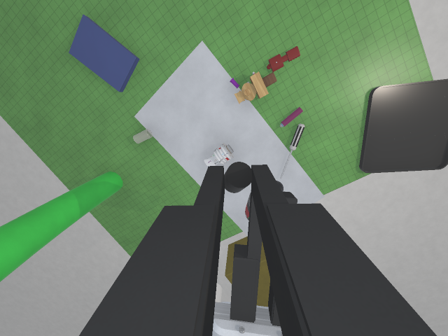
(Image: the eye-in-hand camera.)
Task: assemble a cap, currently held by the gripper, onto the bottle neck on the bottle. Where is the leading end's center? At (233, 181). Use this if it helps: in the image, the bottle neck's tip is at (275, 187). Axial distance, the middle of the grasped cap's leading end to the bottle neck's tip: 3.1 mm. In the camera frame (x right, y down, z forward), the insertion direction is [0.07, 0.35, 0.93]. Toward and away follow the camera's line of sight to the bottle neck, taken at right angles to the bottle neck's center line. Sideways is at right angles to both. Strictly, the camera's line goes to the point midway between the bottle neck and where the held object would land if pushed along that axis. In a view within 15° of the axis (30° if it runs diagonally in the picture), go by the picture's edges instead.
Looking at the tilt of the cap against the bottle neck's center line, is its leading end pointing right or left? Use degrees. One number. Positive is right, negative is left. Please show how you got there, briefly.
Leading end at (233, 181)
10 mm back along its center line: (236, 178)
If it were straight, that would be at (233, 177)
The difference has a component of 3.4 px right
At about 1.47 px/mm, that's 3.4 / 1.47 = 2.3 mm
Its rear end leans asin(2.3 / 10) = 13° that way, so its leading end points left
Final answer: -13

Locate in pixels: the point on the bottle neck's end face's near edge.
(273, 194)

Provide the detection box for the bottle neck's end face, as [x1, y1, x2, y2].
[268, 180, 283, 195]

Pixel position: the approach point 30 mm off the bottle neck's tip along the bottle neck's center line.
(286, 174)

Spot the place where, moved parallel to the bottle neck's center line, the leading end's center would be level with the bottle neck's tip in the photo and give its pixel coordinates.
(233, 182)
